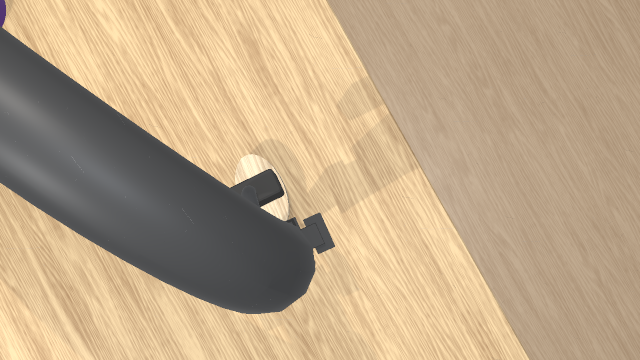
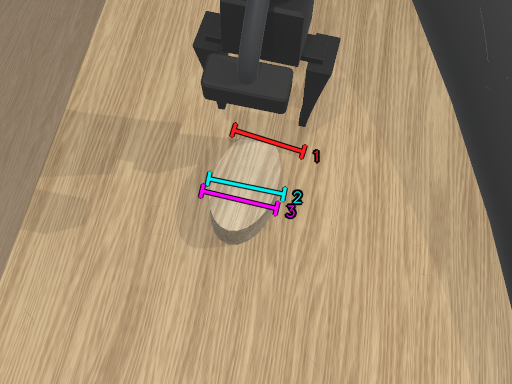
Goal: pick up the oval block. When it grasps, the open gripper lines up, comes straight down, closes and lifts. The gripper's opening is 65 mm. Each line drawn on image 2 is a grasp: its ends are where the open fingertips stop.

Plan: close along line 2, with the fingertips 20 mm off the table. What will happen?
It's held firmly, and lifts cleanly.
